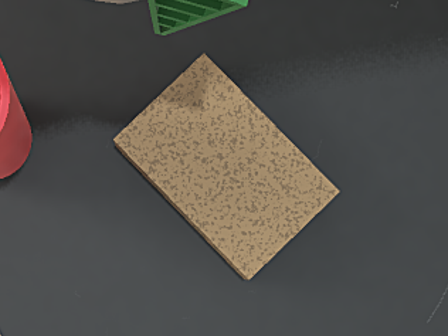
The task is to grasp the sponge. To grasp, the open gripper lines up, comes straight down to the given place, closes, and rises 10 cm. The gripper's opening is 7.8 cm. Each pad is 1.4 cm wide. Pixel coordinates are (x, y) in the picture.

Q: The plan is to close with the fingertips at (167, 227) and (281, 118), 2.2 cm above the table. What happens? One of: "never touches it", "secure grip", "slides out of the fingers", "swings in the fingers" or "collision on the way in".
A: secure grip
